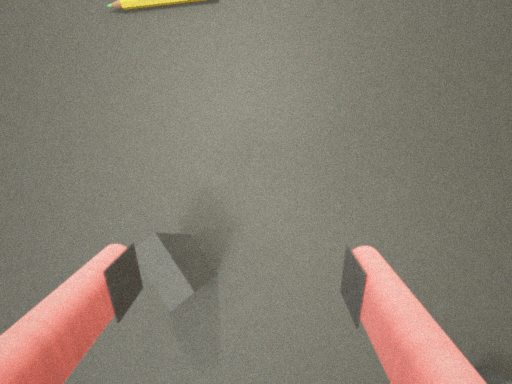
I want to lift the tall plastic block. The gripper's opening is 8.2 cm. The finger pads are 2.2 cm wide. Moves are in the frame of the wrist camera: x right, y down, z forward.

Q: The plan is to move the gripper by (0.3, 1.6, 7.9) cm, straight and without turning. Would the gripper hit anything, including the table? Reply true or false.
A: true

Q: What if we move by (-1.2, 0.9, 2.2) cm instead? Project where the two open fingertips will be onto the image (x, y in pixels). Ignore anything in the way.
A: (137, 269) and (300, 272)

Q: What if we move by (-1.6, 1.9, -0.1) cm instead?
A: (99, 312) and (304, 316)

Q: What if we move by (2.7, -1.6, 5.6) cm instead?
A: (224, 212) and (352, 213)

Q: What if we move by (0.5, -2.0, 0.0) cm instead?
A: (152, 215) and (356, 216)

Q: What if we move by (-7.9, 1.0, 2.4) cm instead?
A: (8, 271) and (166, 273)

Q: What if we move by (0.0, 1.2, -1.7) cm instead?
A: (113, 316) and (362, 321)
